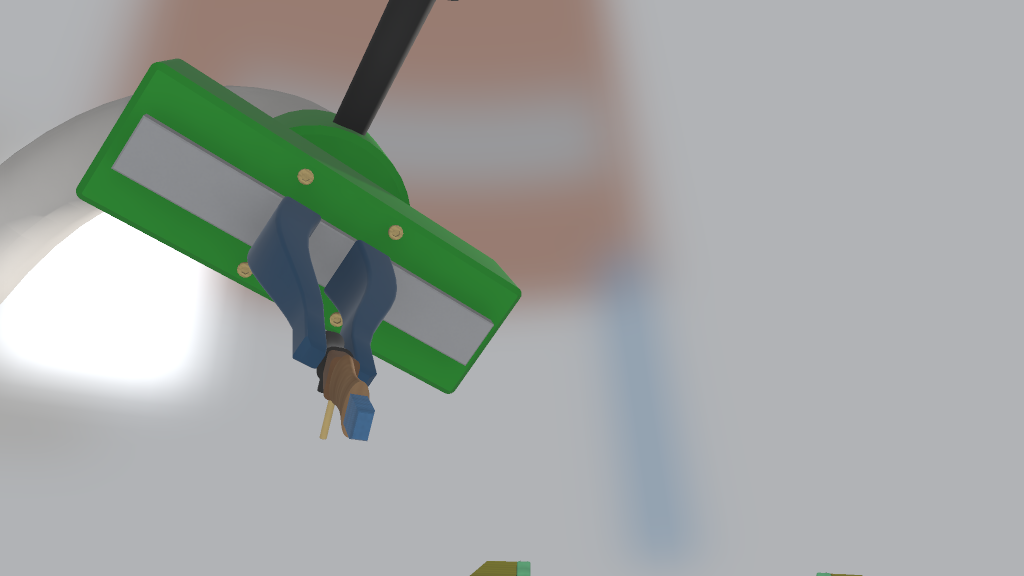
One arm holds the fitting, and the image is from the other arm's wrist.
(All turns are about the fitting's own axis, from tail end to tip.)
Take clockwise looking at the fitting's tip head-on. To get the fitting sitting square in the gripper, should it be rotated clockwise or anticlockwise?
clockwise
